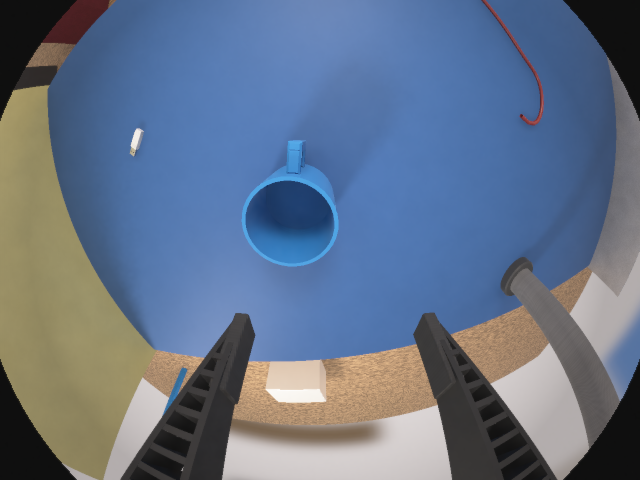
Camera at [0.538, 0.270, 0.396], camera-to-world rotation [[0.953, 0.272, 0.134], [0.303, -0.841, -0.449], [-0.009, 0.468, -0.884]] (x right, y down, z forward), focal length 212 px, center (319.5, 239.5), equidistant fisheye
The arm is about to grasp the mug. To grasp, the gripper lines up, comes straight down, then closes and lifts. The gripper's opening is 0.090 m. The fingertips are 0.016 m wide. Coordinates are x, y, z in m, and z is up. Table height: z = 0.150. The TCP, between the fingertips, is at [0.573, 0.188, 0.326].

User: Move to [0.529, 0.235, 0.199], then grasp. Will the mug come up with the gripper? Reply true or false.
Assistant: true

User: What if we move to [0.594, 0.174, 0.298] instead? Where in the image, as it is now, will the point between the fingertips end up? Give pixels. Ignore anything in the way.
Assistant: [357, 314]

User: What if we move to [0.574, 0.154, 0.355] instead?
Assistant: [317, 401]

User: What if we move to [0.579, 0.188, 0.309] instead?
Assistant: [345, 308]

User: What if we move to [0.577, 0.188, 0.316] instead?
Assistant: [341, 316]

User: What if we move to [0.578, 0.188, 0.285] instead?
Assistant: [340, 282]

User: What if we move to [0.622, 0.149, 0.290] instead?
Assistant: [373, 331]

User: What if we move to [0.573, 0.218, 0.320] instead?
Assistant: [360, 279]

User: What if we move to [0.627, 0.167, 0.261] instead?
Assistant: [381, 294]
